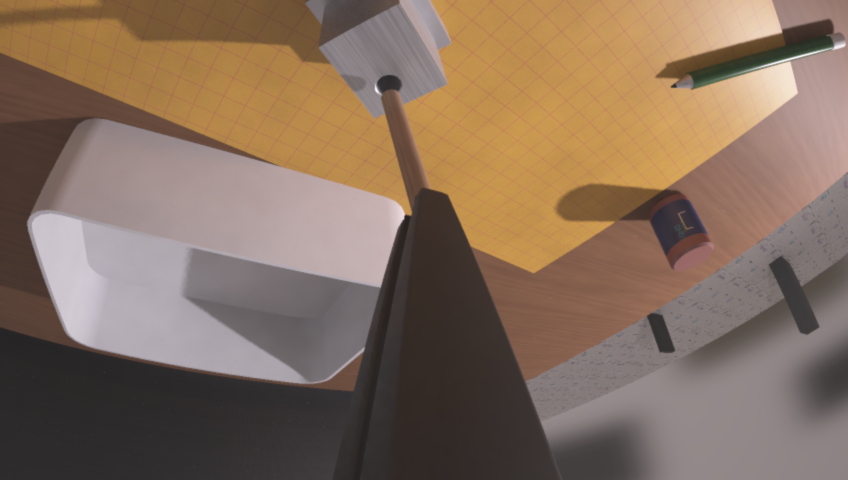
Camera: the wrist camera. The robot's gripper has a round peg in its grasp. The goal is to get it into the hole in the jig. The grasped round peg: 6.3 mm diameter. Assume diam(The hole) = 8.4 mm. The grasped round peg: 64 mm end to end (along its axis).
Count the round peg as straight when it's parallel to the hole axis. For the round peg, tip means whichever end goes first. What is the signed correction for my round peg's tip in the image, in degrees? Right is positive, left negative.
6°
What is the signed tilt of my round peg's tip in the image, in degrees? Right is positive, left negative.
-6°
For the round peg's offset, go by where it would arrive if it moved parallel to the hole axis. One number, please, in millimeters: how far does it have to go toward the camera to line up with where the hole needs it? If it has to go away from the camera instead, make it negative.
+1.1 mm
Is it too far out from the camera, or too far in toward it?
Too far out from the camera, 1.1 mm.
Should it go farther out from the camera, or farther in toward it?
Farther in toward the camera, 1.1 mm.
